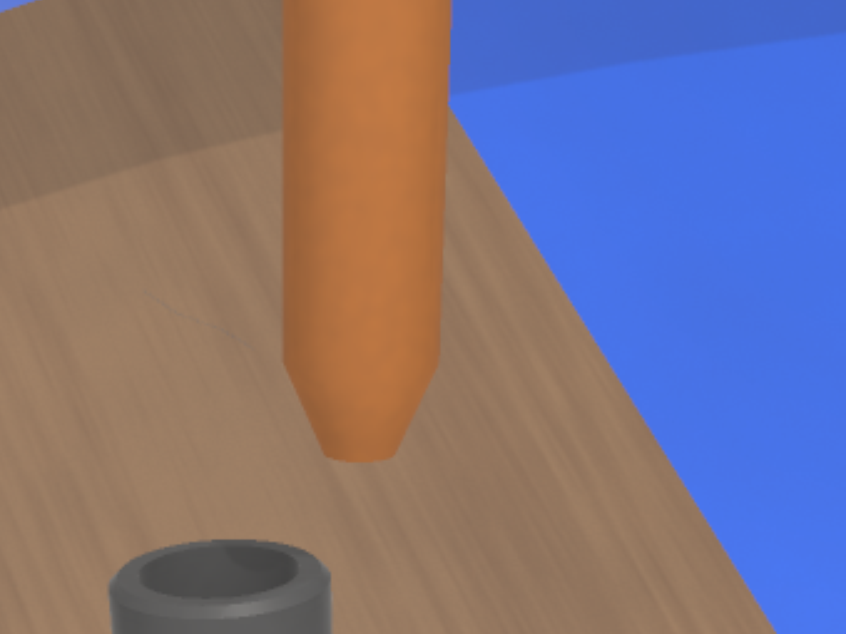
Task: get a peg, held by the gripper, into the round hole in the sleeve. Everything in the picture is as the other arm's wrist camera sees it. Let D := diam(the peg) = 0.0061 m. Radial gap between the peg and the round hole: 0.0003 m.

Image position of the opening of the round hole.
(218, 570)
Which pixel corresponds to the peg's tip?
(359, 452)
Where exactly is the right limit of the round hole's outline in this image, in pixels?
(300, 567)
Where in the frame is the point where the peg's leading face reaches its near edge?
(361, 462)
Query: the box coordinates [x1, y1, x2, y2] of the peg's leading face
[323, 443, 395, 462]
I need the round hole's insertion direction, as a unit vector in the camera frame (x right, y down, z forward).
[0.05, 0.91, 0.40]
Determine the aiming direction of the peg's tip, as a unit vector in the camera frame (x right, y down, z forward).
[0.01, 0.91, 0.41]
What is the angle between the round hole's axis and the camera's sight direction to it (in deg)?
71 degrees
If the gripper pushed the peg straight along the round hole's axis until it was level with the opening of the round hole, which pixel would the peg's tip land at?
(361, 567)
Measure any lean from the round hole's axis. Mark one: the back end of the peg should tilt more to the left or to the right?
left
